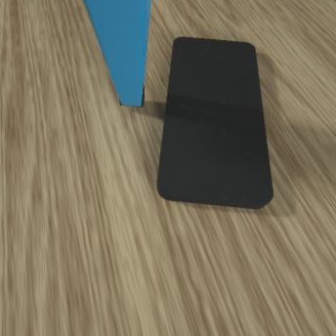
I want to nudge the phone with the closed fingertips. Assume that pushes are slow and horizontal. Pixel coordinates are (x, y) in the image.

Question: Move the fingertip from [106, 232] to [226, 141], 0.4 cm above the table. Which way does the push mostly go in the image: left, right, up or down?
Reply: right

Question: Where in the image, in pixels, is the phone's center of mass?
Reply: [213, 107]

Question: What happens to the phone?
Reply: It slides, and turns counterclockwise by about 20° (seen from above).
